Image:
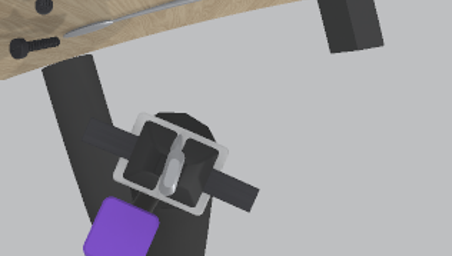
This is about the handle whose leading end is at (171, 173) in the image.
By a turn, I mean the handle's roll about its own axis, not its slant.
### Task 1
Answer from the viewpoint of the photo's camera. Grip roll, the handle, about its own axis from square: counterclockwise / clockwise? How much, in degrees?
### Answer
6° counterclockwise
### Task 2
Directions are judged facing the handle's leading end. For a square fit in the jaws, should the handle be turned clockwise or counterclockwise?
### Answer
clockwise
